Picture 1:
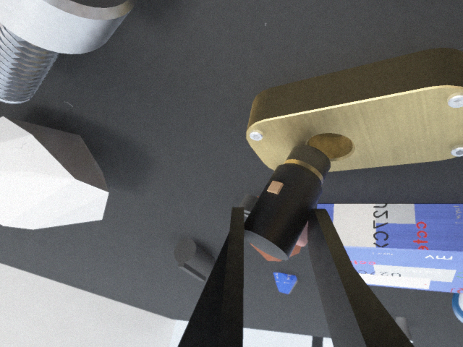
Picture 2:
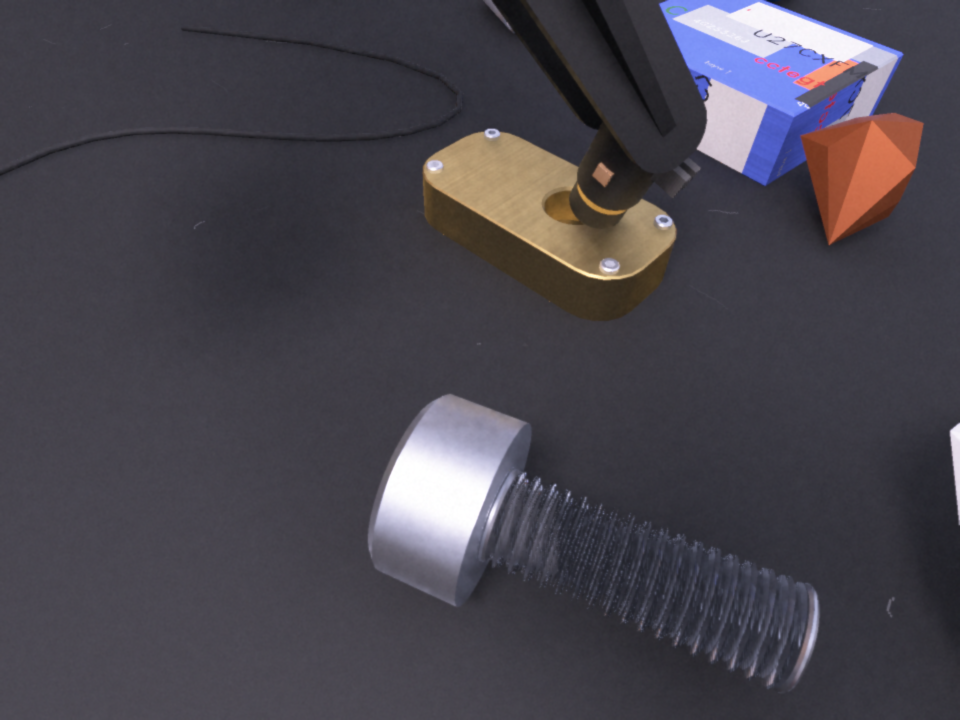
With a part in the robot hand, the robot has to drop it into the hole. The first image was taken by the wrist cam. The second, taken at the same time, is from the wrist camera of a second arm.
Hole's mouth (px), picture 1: (329, 148)
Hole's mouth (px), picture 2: (573, 205)
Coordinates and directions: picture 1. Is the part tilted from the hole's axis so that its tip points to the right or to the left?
Right
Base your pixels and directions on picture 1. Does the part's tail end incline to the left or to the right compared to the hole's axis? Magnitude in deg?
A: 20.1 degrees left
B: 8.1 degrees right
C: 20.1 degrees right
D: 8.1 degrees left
A
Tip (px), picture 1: (311, 157)
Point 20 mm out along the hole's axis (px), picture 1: (325, 203)
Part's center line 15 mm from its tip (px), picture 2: (621, 164)
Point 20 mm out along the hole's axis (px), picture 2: (585, 130)
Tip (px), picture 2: (595, 206)
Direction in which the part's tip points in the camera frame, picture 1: [0.50, -0.80, 0.34]
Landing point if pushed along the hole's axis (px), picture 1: (312, 151)
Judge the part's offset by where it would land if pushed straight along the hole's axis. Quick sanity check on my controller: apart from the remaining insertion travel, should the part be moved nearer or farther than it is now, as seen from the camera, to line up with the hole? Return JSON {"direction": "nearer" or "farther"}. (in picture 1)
{"direction": "nearer"}
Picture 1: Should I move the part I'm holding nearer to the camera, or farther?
I should move it nearer.
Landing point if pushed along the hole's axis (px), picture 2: (593, 214)
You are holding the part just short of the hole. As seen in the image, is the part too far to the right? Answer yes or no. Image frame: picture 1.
No
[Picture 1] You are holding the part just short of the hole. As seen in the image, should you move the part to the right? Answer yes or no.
Yes
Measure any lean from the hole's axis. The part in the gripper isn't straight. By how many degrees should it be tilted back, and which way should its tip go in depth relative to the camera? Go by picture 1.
2.7°, tip away from the camera
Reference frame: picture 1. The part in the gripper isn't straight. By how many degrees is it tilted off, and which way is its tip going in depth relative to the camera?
2.7°, tip toward the camera
